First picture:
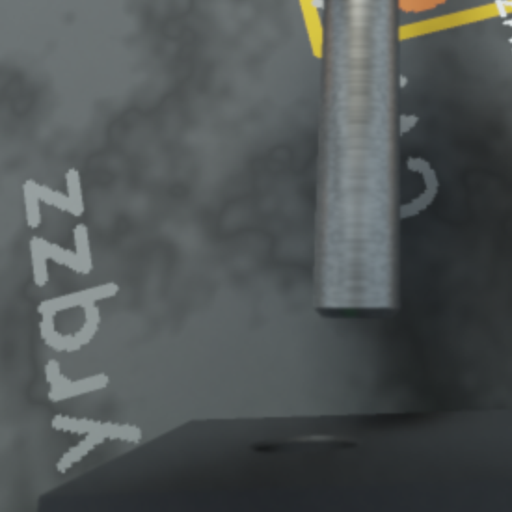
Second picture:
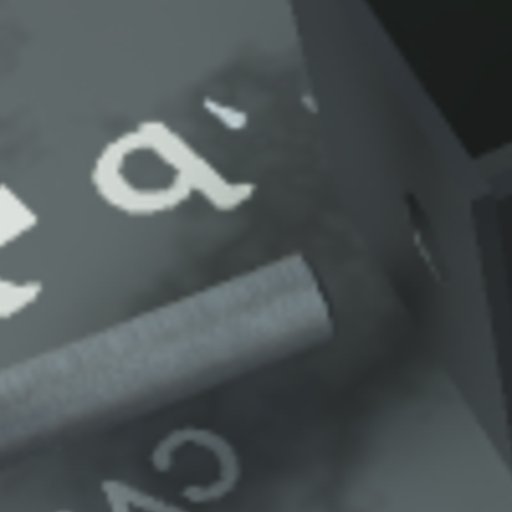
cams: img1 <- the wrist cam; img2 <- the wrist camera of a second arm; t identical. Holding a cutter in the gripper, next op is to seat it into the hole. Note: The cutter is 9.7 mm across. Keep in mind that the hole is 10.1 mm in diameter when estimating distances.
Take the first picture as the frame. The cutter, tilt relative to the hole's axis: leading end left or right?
left
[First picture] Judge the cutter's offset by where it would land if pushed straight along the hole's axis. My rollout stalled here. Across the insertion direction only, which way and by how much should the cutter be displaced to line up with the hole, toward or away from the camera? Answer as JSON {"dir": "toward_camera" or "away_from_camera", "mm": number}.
{"dir": "toward_camera", "mm": 6.8}
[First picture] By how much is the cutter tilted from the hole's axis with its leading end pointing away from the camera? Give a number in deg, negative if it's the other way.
0
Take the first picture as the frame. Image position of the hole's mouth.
x=306, y=443
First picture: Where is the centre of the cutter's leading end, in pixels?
x=356, y=317
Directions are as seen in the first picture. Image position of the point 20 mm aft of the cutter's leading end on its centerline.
x=359, y=140
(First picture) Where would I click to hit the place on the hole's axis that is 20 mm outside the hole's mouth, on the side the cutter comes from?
x=307, y=231
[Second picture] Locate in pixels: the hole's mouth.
x=426, y=238
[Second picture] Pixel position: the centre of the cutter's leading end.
x=323, y=293
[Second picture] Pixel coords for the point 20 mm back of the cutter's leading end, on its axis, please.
x=154, y=361
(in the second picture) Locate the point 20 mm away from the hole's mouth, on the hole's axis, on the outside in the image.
x=257, y=311
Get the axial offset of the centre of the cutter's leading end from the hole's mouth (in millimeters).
11.4
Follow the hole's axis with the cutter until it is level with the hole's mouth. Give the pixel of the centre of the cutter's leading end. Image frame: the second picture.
x=415, y=253
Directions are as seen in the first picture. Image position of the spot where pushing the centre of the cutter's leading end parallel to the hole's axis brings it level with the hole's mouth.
x=358, y=432
